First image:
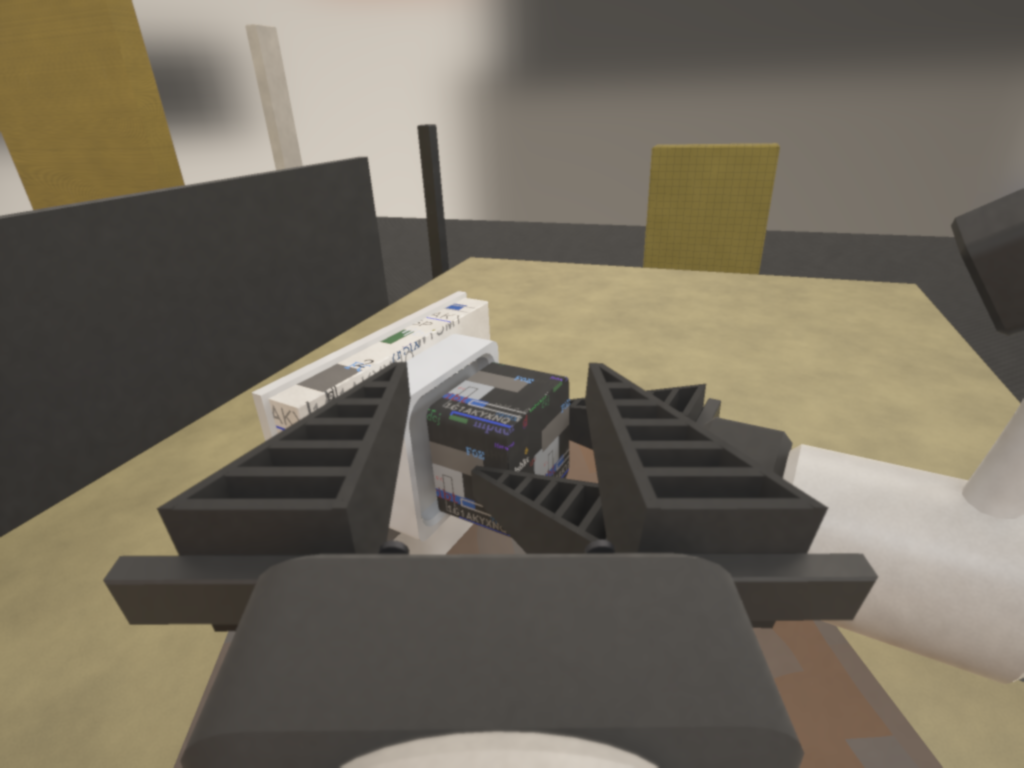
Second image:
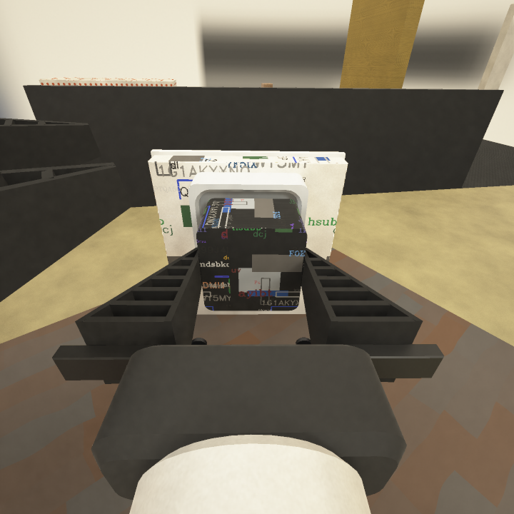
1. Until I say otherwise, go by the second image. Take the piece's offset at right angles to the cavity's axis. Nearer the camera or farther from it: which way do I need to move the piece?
Farther from it.
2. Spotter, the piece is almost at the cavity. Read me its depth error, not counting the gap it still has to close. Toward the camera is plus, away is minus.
+1 mm
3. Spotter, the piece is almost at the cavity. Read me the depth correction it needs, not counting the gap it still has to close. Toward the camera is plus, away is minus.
-1 mm
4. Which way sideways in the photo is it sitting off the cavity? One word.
right
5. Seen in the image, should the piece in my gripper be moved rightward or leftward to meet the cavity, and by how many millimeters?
Leftward, 2 mm
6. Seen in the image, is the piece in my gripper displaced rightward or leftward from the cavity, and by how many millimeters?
Rightward, 2 mm
